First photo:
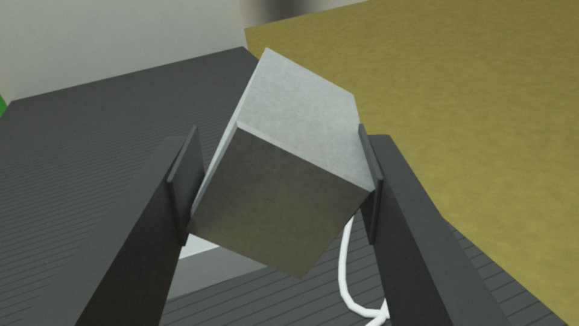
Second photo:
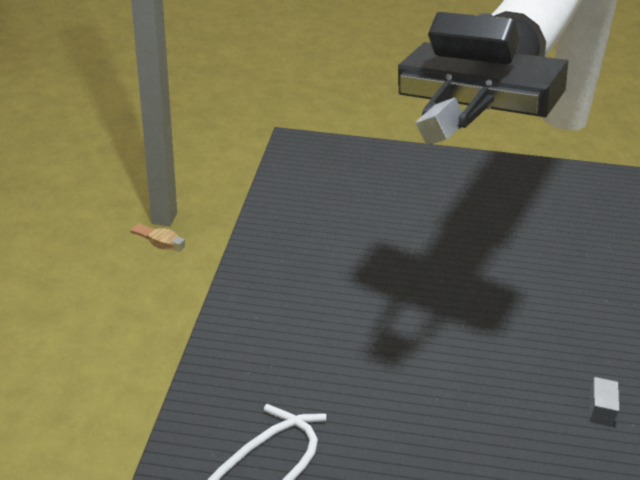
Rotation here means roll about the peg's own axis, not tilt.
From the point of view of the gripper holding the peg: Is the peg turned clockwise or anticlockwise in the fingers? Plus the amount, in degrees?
29 deg clockwise

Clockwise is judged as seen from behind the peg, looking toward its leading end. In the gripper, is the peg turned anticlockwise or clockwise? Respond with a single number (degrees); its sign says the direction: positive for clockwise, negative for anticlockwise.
29
